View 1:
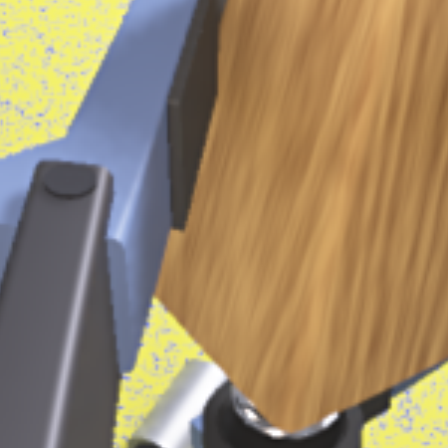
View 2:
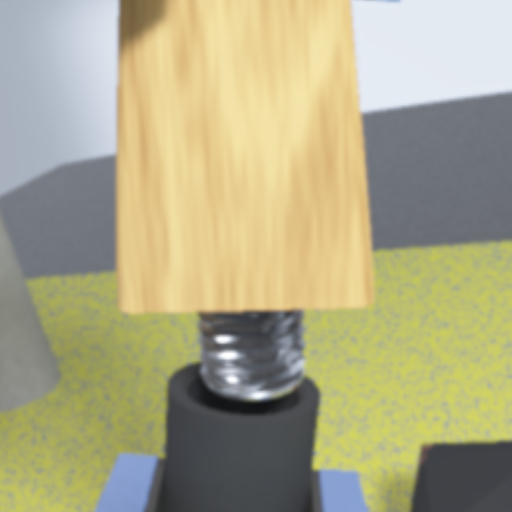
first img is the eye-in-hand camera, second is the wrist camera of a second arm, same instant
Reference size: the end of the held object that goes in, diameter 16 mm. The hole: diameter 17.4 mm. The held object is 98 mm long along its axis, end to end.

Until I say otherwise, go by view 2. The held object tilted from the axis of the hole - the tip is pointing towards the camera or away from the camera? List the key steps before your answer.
If it were straight, the held object would be seen about 66° from end-on
It's seen about 60° from end-on
Its back end leans 66 - 60 = 6° towards the camera, so its tip points away from the camera
Final answer: away
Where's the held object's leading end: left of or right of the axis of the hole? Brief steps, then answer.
Tip at x=253, y=376, hole at x=244, y=387
Gap along the axis ≈ 2.6 mm
Pushed straight in, it lands at x=252, y=391
Its miss has a component of 8.5 px right
Scale that way ≈ 6.54 px/mm
Offset = 8.5 / 6.54 = 1.3 mm
Final answer: right
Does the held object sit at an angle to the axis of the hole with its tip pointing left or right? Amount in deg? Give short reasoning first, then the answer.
Tip at x=253, y=376
50 mm back along its center line: x=239, y=42
If it were straight, that would be at x=280, y=39
The difference has a component of 39.9 px left
At about 7.43 px/mm, that's 39.9 / 7.43 = 5.4 mm
Its back end leans asin(5.4 / 50) = 6° that way, so its tip points right
Final answer: right, 6 deg
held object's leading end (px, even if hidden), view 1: x=282, y=401
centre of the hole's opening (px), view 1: x=282, y=421
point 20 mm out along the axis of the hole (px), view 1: x=282, y=327
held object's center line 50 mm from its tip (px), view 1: x=346, y=141
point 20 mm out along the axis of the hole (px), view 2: x=253, y=262
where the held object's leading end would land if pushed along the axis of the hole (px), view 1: x=282, y=413
